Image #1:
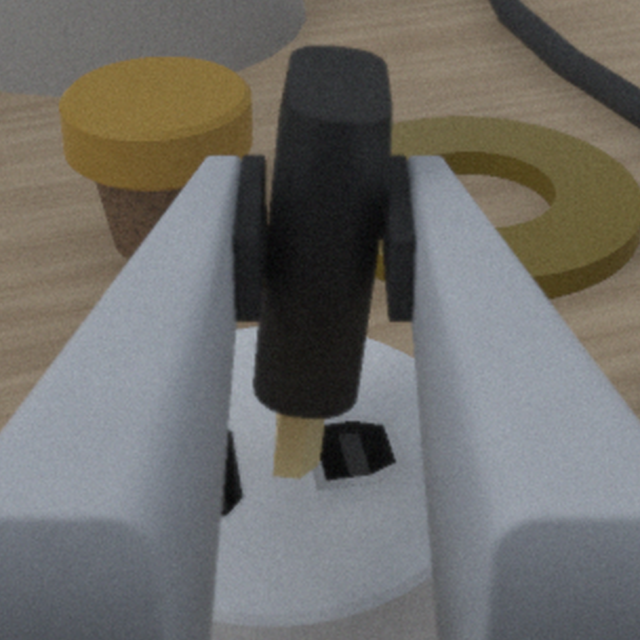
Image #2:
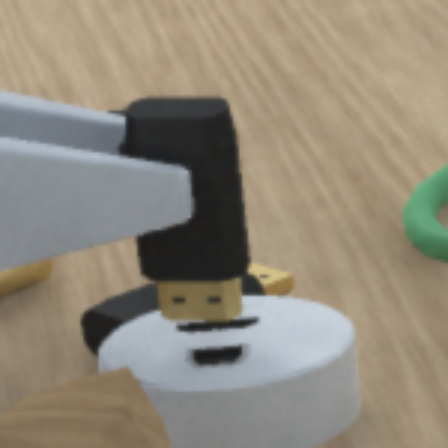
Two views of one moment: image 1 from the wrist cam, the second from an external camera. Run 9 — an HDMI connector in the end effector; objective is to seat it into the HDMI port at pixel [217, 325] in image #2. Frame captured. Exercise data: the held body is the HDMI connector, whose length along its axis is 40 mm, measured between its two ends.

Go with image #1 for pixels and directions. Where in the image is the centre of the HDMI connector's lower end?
(297, 432)
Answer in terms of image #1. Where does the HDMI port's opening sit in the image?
(214, 466)
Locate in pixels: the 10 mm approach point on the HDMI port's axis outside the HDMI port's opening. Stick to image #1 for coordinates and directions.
(210, 390)
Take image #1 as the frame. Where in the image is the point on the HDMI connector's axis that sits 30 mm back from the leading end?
(328, 175)
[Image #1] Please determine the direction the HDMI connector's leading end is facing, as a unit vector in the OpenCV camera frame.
[-0.11, 0.91, 0.40]
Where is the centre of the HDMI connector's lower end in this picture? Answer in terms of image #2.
(201, 316)
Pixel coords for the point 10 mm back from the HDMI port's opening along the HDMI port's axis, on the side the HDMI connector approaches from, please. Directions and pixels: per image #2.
(211, 273)
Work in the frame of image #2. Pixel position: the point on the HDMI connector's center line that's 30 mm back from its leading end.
(183, 159)
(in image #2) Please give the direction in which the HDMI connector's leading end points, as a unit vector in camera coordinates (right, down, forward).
[0.02, 0.88, 0.47]
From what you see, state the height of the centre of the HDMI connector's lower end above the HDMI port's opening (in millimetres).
5.2 mm
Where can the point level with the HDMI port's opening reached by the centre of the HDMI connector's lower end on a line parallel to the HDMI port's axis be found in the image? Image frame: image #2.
(204, 343)
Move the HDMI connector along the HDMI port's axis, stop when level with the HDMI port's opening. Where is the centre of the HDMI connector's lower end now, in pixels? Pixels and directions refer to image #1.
(297, 471)
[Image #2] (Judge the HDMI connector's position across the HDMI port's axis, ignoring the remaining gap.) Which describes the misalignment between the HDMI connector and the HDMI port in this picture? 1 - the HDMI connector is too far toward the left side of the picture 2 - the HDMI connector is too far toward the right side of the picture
1
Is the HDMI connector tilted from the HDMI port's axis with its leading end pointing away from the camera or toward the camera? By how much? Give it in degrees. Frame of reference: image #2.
away, 6°
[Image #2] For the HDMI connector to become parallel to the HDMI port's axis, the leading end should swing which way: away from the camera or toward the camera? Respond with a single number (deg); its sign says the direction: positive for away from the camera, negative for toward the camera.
-6
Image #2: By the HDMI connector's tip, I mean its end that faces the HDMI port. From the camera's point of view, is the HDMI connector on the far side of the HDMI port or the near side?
The near side
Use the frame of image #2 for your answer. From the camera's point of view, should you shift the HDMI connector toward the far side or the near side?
The far side
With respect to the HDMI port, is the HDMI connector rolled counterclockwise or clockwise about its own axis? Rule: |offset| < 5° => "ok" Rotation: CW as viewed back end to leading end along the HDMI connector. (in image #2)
clockwise
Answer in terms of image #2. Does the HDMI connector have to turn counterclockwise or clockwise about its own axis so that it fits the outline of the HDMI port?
counterclockwise
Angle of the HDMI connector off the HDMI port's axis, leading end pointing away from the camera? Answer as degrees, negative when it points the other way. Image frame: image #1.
-1
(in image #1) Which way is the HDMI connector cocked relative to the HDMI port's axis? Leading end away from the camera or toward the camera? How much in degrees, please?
toward, 1°
